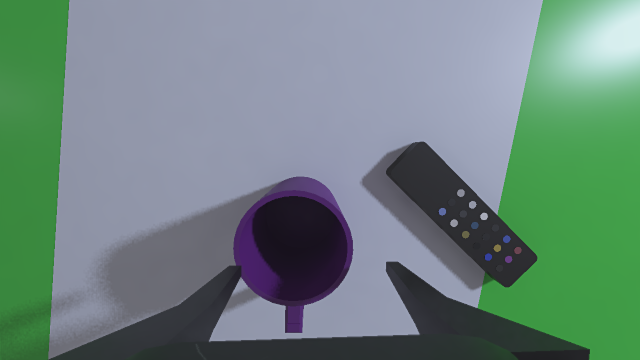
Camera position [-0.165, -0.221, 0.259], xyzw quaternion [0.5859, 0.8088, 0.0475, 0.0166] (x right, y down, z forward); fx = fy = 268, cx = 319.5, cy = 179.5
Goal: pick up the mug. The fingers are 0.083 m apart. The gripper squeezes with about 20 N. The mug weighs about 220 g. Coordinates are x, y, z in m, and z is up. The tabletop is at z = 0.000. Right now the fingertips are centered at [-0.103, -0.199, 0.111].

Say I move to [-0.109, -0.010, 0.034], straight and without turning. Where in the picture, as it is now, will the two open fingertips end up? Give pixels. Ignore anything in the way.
[470, 288] and [560, 285]

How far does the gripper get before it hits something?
About 0.057 m

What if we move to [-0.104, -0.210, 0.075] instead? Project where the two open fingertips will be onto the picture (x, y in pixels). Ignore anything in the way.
[240, 243] and [358, 240]

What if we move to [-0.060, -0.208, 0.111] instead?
[204, 334] and [346, 329]

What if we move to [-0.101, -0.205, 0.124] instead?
[222, 282] and [381, 278]

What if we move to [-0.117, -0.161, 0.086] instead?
[312, 251] and [435, 248]
